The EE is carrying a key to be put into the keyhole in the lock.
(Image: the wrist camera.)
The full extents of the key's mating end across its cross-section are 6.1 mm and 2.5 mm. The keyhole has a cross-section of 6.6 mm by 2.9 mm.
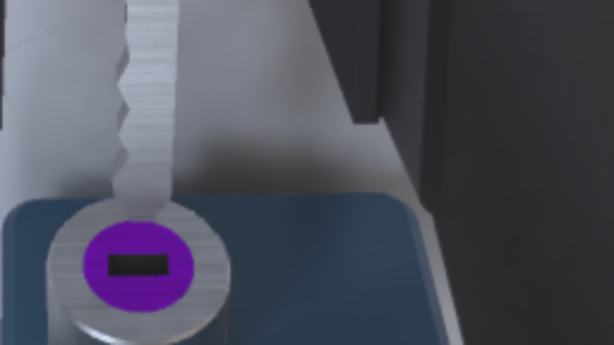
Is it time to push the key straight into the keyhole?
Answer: Yes. It's lined up and straight, so slide it straight in.

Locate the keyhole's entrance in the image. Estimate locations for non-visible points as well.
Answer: [138, 265]

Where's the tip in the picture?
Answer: [139, 212]

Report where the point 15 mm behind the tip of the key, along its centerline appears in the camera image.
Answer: [142, 111]

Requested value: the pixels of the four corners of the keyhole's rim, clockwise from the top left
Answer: [107, 254], [168, 253], [170, 276], [108, 277]

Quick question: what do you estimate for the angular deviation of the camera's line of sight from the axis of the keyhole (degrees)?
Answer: 38

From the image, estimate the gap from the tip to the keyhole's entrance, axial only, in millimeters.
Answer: 8.7

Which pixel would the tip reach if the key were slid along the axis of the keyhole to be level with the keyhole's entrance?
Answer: [138, 266]

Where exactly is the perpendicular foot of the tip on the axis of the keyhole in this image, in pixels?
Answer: [139, 211]
